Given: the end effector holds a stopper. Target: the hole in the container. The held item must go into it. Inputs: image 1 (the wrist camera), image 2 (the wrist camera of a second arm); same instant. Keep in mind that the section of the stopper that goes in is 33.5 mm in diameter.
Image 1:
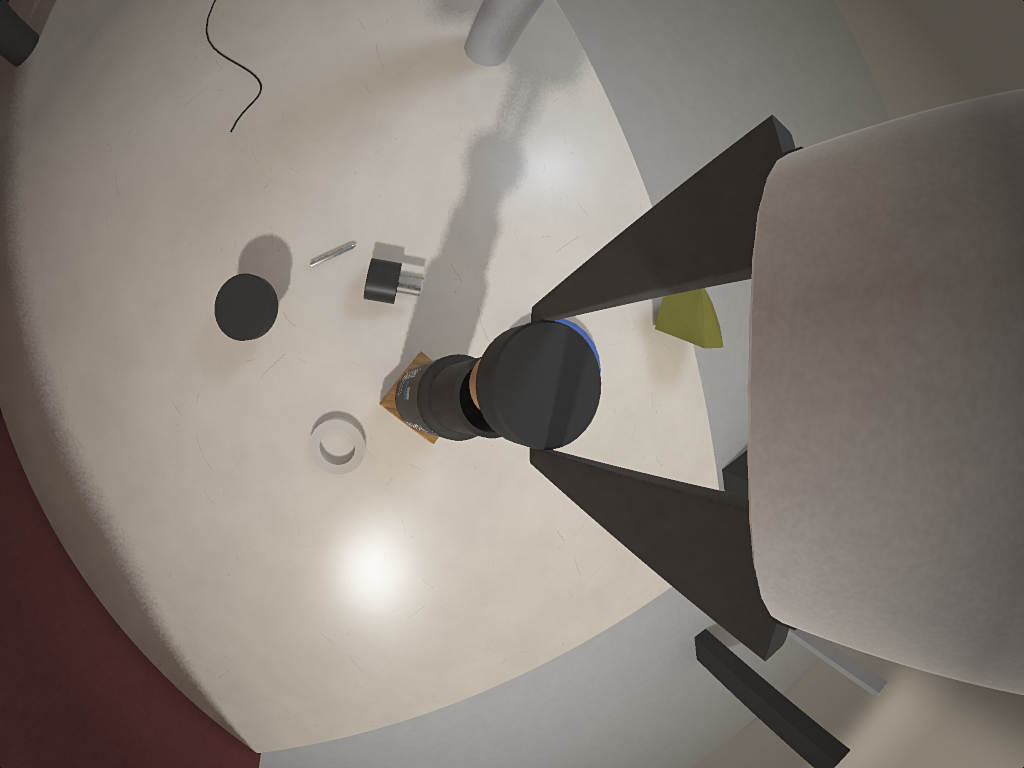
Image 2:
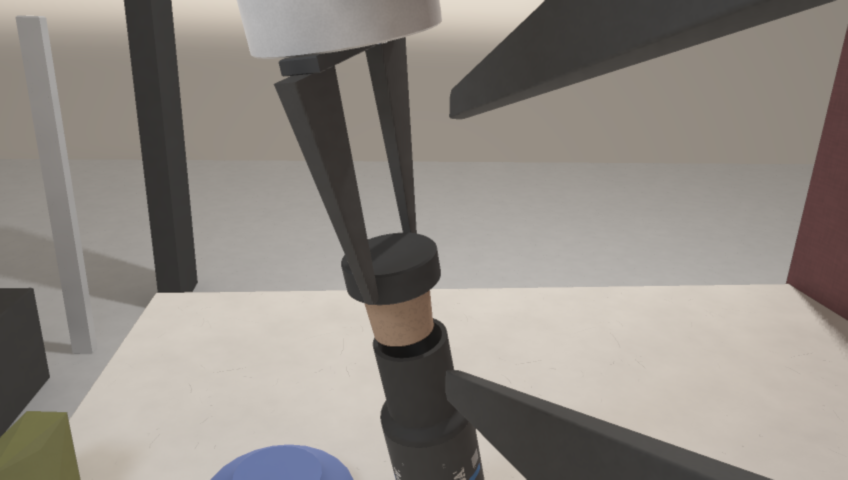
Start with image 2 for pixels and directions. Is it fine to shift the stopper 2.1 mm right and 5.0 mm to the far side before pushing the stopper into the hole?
Not yet. Swing the stopper's tail end 2° to the near side, pivoting on its leading end. Then make that move, and slide it straight in.
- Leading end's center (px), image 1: (501, 384)
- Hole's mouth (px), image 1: (493, 396)
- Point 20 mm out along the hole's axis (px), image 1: (512, 396)
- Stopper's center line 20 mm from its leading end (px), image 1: (521, 384)
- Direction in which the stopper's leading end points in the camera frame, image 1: [-0.44, 0.00, 0.90]
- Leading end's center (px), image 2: (403, 328)
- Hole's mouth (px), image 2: (409, 337)
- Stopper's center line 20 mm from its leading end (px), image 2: (396, 294)
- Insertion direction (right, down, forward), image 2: [0.17, 0.88, 0.45]
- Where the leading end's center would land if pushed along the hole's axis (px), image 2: (406, 344)
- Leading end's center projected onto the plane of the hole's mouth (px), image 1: (492, 385)
